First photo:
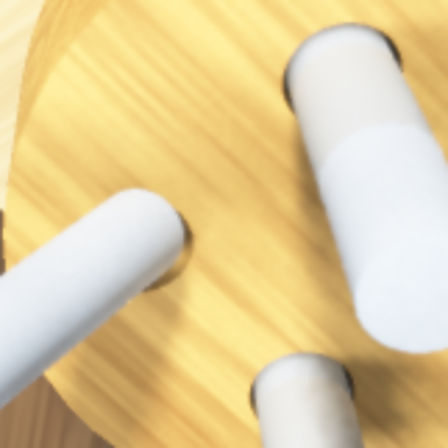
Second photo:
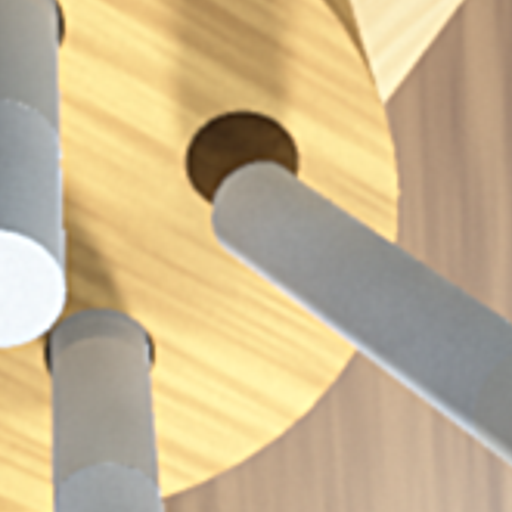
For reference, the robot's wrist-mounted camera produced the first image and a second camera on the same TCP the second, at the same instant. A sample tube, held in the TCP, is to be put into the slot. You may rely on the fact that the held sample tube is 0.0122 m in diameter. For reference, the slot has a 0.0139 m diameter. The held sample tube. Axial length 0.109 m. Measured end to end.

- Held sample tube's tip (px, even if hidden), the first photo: (142, 231)
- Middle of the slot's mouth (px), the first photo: (140, 246)
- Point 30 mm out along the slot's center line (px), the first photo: (145, 351)
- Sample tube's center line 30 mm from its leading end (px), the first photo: (33, 315)
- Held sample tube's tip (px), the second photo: (251, 206)
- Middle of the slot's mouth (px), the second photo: (242, 162)
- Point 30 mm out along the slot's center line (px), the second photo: (264, 286)
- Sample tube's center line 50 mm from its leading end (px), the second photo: (494, 380)
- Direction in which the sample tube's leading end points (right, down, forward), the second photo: [-0.63, -0.45, 0.63]
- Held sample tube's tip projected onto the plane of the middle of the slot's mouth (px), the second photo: (248, 191)
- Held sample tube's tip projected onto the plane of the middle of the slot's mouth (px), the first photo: (142, 219)
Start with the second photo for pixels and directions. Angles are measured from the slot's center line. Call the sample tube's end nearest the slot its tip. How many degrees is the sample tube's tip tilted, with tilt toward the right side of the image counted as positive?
-26.3°
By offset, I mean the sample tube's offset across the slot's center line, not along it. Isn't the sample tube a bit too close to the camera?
No
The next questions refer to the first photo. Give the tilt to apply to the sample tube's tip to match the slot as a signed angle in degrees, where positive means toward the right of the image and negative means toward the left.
-25.9°
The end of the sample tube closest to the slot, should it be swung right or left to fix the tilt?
It should be swung left.
